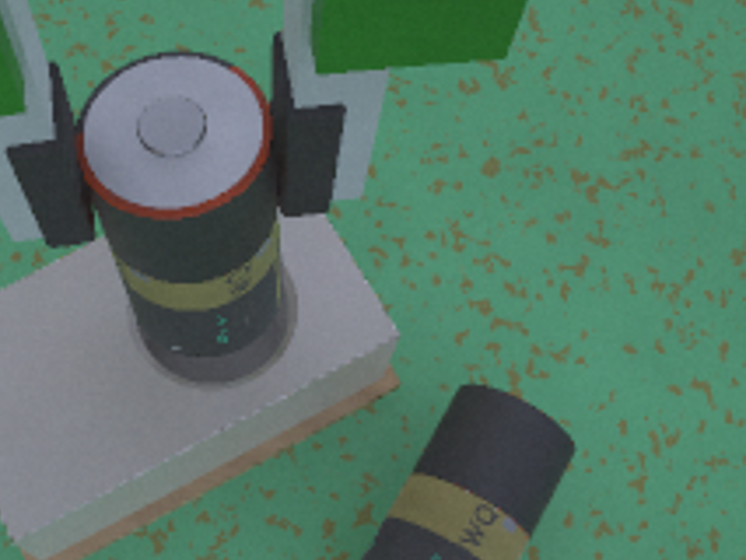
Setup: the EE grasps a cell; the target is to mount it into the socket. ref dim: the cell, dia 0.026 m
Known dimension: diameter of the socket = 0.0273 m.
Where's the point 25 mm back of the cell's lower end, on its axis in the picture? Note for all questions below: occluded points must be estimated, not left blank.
[191, 218]
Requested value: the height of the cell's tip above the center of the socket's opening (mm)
9
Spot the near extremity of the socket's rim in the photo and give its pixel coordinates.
[219, 381]
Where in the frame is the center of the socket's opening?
[212, 307]
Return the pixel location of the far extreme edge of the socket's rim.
[205, 236]
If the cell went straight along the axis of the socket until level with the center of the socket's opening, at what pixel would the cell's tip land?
[207, 304]
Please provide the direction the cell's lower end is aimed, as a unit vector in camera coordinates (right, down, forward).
[0.10, 0.30, 0.95]
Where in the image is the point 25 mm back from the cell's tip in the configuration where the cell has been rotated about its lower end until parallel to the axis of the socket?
[200, 229]
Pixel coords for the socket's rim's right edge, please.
[288, 299]
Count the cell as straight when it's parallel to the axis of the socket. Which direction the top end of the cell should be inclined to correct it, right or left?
It should be inclined to the right.
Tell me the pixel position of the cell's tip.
[206, 287]
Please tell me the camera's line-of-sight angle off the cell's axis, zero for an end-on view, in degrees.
24.8
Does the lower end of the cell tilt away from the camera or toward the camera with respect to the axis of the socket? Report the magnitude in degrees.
4.4° toward
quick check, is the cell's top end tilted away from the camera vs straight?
yes
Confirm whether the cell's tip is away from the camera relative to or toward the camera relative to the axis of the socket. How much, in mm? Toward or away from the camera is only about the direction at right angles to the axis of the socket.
1 mm away
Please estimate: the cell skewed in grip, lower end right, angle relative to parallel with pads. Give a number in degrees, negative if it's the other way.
2.4
